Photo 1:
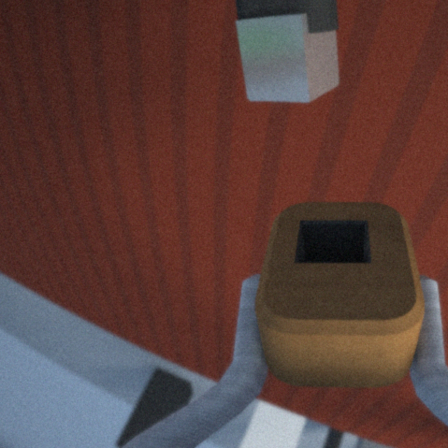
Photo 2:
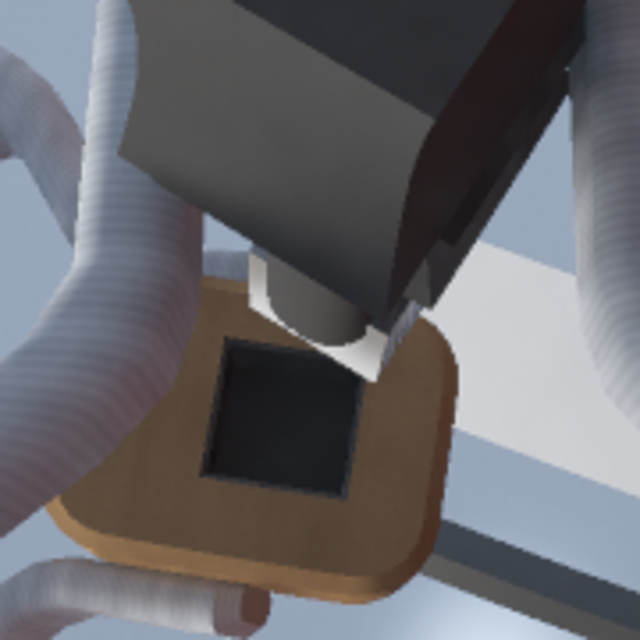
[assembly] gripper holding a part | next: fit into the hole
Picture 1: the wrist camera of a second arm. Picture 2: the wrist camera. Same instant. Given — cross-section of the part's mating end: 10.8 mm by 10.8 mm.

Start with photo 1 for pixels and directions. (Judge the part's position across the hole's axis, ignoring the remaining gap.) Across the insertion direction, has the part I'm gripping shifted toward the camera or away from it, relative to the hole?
It has shifted away from the camera.

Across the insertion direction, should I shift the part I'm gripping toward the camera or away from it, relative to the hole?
I should shift it toward the camera.

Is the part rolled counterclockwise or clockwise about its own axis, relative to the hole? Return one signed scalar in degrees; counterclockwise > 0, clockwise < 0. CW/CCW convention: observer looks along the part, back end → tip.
-23

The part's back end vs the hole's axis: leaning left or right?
Left

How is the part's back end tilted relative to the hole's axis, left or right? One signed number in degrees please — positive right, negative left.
-2

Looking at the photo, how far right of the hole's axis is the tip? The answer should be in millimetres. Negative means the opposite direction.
-5.5

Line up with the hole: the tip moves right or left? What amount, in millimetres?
5.5 mm right

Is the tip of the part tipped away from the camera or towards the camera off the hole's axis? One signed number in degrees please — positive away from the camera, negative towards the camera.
-1
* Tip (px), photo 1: (294, 92)
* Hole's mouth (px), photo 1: (333, 240)
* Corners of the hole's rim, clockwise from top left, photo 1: (302, 221), (365, 221), (368, 261), (297, 261)
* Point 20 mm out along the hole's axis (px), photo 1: (331, 138)
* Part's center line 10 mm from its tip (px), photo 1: (288, 32)
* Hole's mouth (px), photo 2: (284, 417)
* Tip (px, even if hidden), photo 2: (351, 288)
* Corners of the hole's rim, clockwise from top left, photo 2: (229, 342), (362, 363), (342, 494), (205, 472)
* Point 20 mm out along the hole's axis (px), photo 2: (282, 372)
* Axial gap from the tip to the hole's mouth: 26.6 mm
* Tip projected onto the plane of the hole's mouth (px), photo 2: (341, 364)
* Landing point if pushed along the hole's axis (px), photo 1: (303, 227)

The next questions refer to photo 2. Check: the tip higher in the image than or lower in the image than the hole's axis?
Higher

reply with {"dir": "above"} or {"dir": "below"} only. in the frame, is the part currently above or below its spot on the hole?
{"dir": "above"}

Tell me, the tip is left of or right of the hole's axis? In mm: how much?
5.1 mm right

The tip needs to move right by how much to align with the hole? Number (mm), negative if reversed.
-5.1
